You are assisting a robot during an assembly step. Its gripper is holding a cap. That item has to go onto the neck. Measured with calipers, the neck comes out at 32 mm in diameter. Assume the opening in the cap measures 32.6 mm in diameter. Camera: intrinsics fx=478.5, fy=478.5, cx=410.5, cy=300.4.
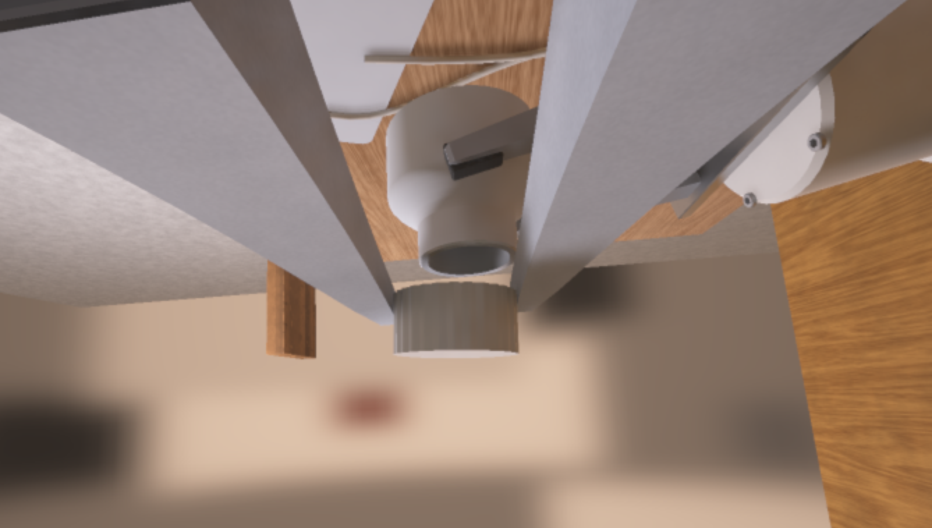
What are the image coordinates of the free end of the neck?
(468, 261)
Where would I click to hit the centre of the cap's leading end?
(454, 294)
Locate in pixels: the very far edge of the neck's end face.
(469, 276)
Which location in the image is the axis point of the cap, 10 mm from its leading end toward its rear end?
(455, 325)
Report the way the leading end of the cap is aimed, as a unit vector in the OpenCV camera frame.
[0.00, -0.98, 0.17]
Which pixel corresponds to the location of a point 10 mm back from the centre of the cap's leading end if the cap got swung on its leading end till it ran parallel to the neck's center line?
(456, 325)
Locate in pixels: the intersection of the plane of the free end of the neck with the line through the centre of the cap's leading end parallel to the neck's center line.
(452, 262)
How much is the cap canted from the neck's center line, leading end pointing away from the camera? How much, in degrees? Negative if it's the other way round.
-6
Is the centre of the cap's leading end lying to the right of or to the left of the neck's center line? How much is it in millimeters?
5 mm left
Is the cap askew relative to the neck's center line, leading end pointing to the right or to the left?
Right
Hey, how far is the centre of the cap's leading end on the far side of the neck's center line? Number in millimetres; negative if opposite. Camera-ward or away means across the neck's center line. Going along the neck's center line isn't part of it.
0
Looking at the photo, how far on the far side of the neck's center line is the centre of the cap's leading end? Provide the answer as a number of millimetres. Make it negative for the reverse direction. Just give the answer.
0
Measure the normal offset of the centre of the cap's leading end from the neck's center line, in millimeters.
5
